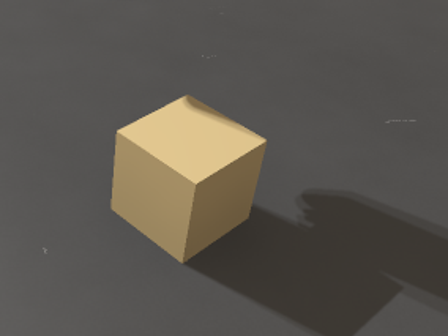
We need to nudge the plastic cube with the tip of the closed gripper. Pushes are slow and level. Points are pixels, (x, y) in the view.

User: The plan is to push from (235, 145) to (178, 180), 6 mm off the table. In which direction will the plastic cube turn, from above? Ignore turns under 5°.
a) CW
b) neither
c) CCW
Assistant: c
